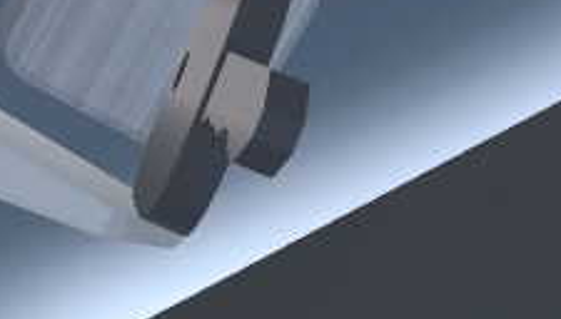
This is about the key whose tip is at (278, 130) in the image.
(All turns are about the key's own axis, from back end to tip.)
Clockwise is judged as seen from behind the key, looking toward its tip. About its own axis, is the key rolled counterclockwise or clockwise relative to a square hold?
clockwise
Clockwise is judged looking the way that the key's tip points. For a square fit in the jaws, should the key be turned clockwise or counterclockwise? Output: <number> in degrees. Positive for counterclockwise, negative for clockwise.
4
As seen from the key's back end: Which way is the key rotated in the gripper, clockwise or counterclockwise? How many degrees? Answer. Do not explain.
4 degrees clockwise
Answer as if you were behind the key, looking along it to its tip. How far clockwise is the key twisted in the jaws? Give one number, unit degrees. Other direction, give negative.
4
